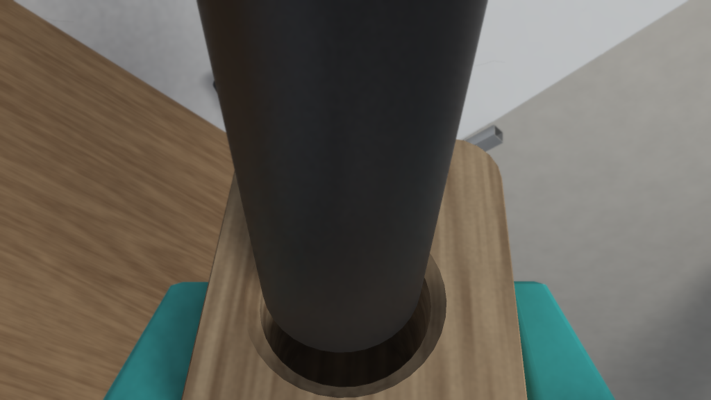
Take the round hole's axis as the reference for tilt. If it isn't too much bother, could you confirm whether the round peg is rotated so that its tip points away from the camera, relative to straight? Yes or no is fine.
No
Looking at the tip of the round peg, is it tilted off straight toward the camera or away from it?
Toward
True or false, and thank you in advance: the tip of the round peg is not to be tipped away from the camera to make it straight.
False
